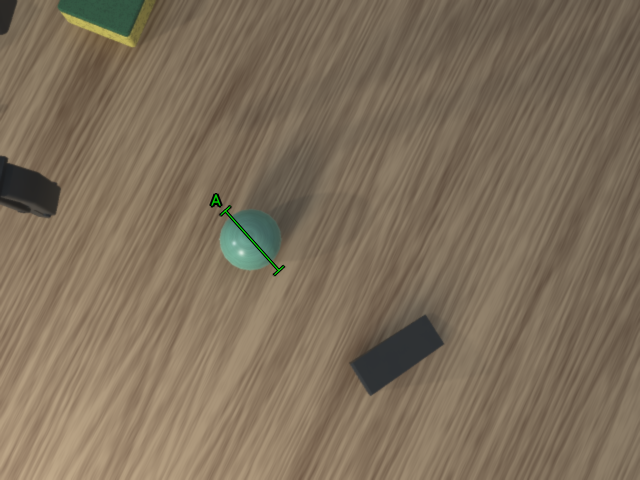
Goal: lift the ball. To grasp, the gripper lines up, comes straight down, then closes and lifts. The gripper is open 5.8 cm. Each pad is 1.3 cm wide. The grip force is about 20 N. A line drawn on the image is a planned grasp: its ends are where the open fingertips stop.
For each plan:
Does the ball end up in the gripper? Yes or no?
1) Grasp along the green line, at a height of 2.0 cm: Yes
